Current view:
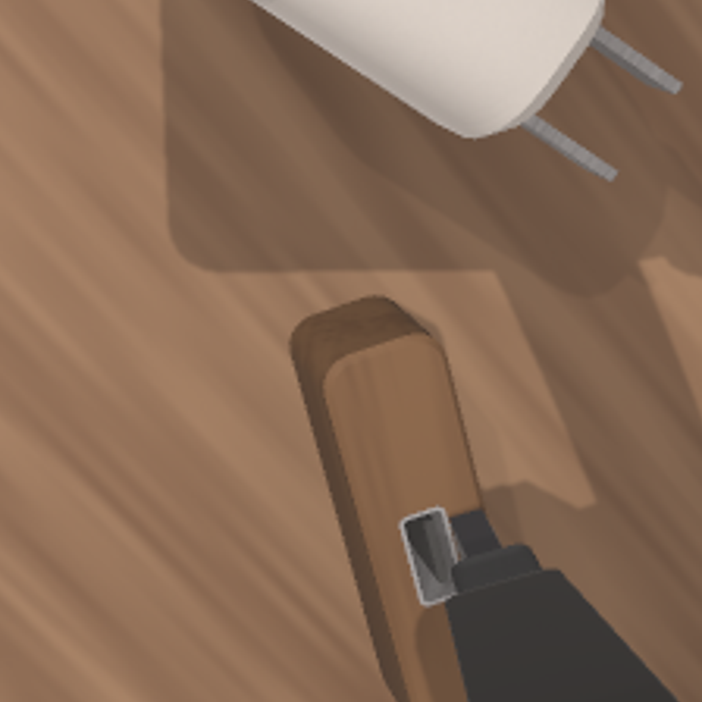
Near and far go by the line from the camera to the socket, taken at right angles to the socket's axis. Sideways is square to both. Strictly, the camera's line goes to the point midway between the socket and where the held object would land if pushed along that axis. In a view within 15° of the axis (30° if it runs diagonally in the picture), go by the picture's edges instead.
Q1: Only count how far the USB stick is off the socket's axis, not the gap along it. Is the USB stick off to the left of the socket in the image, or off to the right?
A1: It's off to the right.
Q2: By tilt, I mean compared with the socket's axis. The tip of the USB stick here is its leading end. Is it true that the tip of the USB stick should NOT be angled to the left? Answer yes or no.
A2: no
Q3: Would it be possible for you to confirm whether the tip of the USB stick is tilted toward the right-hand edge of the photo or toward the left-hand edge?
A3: It is tilted toward the right-hand edge.
